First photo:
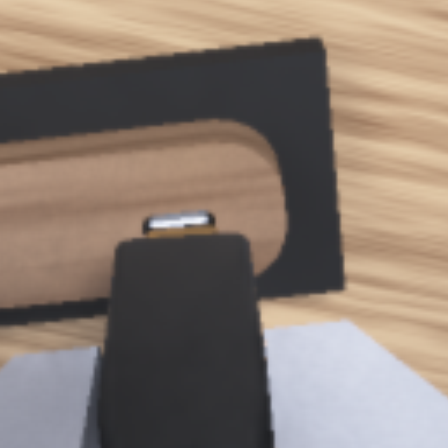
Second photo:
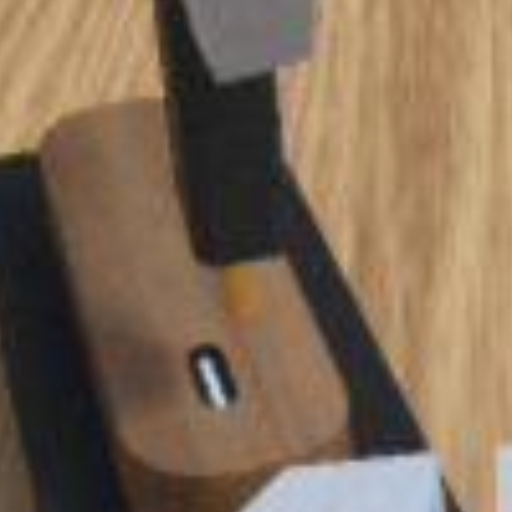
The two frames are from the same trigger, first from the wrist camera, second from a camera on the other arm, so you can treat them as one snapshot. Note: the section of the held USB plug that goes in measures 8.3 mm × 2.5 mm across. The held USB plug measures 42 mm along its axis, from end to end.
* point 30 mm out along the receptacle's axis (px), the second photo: (180, 58)
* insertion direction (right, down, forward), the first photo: [0.00, -0.35, 0.94]
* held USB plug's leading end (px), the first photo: (183, 236)
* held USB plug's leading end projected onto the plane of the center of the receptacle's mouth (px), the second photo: (246, 375)
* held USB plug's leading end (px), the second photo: (238, 287)
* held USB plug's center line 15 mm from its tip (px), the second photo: (222, 131)
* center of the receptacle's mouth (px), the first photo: (178, 225)
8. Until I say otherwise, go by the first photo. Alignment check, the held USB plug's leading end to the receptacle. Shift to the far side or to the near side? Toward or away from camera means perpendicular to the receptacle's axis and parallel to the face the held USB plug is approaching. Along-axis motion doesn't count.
far side
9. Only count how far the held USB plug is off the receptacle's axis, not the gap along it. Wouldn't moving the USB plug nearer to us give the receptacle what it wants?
No
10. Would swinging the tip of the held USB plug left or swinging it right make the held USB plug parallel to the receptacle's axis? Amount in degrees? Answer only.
right, 2°
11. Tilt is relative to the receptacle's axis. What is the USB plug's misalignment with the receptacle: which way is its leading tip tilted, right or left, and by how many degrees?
Left, 2 degrees
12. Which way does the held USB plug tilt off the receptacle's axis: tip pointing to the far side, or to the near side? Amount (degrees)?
near side, 1°
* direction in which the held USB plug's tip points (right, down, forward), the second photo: [0.01, 0.86, 0.52]
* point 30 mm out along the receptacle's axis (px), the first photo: (171, 359)
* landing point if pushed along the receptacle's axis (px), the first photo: (184, 204)
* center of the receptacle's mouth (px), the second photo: (211, 375)
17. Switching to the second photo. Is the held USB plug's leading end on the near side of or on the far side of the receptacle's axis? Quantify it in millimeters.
near side, 0.6 mm
